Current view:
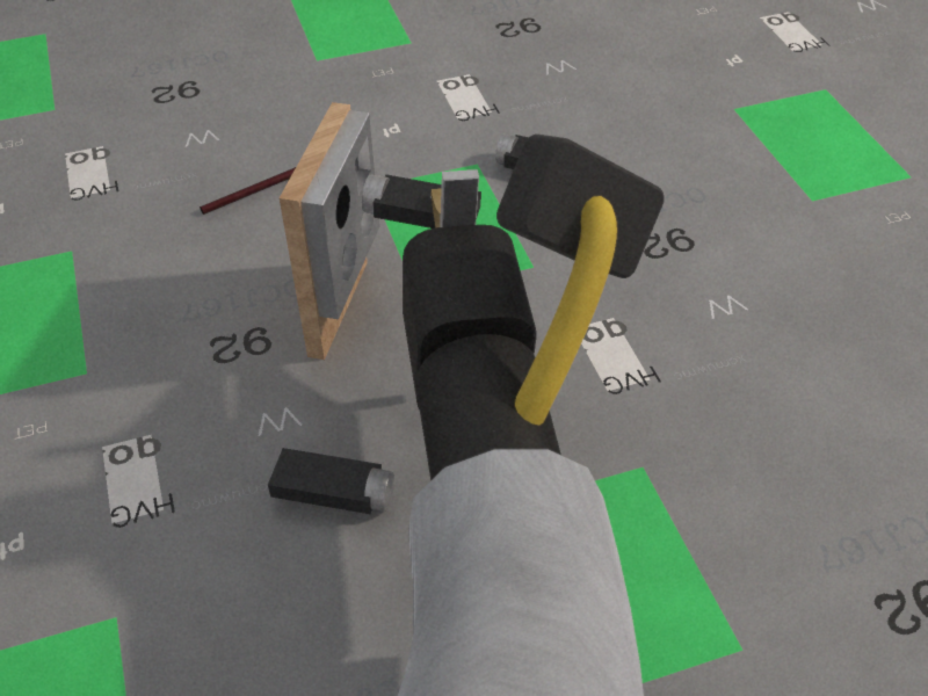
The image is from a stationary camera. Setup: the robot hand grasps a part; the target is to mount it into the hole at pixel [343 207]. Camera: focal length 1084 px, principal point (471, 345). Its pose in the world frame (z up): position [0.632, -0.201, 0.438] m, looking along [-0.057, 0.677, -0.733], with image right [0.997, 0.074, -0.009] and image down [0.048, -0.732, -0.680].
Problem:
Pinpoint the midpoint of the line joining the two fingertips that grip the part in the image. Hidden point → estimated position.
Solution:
(440, 204)
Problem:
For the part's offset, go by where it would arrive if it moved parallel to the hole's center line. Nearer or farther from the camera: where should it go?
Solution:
nearer
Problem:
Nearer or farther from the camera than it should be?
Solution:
farther
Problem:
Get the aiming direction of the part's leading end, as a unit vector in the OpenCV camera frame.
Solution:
[-0.97, -0.19, 0.11]
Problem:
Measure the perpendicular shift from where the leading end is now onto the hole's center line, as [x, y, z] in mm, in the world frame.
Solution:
[-1.9, -12.0, -0.6]
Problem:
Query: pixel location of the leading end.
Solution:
(366, 193)
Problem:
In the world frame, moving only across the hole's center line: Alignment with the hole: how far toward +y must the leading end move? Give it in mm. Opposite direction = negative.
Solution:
-12
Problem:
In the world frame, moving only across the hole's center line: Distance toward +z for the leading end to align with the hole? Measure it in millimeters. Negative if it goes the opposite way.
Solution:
-1
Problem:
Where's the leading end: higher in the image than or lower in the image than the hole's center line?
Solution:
higher
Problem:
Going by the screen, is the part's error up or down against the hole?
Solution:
The error is up on the screen.
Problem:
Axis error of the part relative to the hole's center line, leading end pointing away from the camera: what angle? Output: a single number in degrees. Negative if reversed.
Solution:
-3
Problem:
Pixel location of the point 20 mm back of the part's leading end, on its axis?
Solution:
(405, 200)
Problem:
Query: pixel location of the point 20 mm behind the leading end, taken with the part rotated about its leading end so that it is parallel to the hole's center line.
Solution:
(404, 198)
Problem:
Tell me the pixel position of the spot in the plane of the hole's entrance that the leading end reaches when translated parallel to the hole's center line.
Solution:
(350, 191)
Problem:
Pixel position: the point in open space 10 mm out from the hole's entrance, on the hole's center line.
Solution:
(362, 209)
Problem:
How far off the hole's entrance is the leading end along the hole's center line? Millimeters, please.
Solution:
9 mm
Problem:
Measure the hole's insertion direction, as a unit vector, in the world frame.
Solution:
[-0.99, 0.16, 0.00]
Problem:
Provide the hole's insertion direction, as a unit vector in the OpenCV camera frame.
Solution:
[-0.97, -0.16, 0.16]
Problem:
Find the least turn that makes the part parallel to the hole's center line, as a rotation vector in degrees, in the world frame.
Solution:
[-1, -3, 0]
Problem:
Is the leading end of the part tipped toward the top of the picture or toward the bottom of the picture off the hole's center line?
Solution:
up
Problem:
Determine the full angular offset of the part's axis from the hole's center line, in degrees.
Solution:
3
